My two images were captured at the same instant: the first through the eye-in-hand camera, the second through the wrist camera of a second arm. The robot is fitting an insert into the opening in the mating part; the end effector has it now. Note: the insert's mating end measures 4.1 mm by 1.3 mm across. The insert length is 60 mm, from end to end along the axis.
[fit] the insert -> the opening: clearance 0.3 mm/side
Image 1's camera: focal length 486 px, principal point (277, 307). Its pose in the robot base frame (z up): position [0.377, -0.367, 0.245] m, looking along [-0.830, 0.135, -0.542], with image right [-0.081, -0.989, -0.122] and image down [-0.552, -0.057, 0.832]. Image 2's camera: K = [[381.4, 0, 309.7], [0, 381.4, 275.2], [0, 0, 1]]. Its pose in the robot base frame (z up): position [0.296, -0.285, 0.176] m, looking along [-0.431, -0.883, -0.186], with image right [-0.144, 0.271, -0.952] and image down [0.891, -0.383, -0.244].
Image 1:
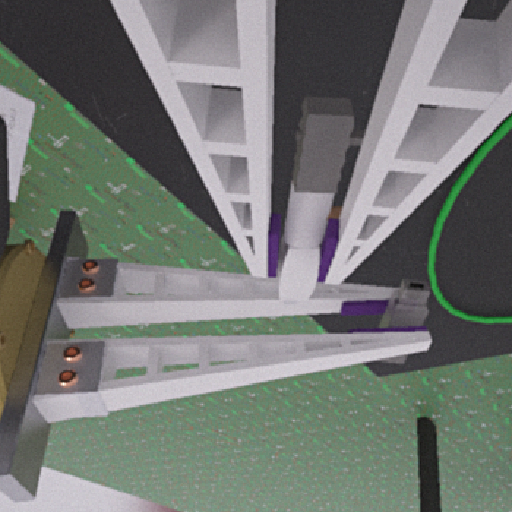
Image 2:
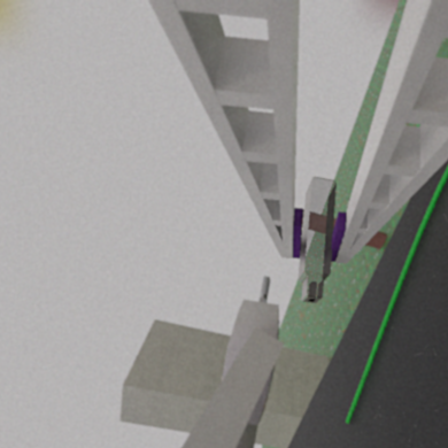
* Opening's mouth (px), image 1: (416, 285)
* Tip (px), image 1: (290, 302)
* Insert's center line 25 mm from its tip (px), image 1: (302, 241)
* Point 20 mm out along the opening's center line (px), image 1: (437, 237)
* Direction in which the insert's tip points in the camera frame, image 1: [-0.10, 0.57, 0.81]
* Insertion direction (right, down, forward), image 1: [-0.06, 0.62, 0.78]
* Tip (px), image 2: (267, 278)
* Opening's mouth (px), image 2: (311, 300)
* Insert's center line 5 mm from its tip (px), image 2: (262, 303)
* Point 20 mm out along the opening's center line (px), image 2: (306, 368)
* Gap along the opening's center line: 6.4 mm
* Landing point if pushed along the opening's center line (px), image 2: (270, 247)
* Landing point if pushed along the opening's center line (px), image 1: (288, 316)

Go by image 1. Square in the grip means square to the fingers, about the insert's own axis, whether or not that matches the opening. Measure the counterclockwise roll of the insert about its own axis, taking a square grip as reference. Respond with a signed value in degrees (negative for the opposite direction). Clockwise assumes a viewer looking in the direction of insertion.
9

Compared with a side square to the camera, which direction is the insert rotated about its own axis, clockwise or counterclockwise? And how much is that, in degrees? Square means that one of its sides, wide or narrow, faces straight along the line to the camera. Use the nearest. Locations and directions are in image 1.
Unclear from this view: somewhere between 11 deg clockwise and 25 deg counterclockwise. I'd look again from closer, or from another side.

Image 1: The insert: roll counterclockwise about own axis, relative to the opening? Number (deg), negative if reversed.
9

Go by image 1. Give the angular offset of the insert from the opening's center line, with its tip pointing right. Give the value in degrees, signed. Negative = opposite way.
-3

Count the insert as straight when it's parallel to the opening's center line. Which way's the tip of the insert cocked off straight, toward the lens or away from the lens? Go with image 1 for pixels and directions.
Away

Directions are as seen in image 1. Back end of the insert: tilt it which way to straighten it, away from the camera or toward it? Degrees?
Away from the camera, 3°

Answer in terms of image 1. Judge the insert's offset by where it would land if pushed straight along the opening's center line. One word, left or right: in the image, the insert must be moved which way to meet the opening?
right

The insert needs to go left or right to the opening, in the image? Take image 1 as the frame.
Right

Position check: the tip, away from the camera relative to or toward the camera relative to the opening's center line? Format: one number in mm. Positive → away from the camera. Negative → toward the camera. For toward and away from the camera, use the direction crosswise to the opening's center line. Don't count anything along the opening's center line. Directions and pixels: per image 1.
-25.4

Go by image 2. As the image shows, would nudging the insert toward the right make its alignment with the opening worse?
No
